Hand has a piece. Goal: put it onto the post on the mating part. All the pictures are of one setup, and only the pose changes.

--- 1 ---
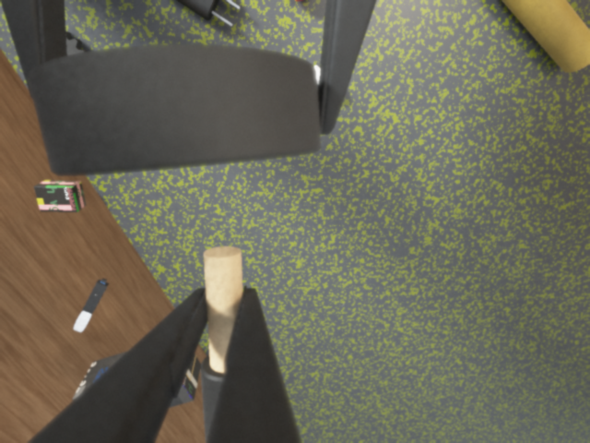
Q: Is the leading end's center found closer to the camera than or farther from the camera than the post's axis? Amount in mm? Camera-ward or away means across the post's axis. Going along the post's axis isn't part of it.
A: 2.5 mm closer

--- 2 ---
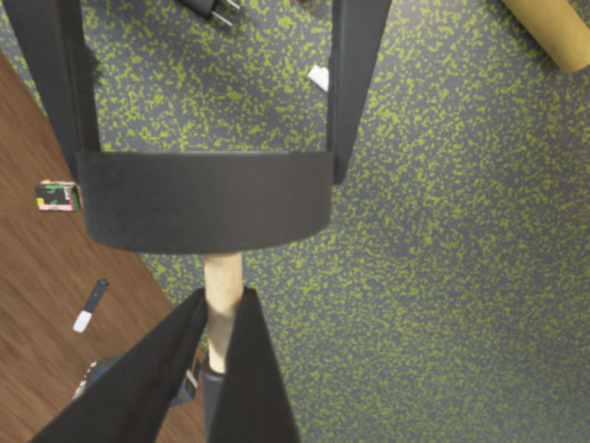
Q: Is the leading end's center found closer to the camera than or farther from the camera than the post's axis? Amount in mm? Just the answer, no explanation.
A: 0.3 mm closer

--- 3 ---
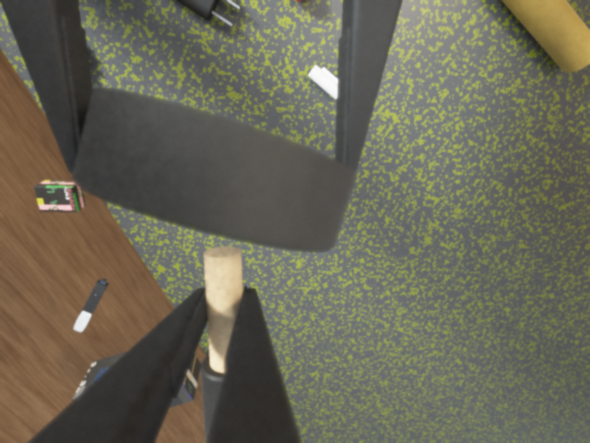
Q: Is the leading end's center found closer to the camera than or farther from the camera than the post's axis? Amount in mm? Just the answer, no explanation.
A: 6.4 mm closer
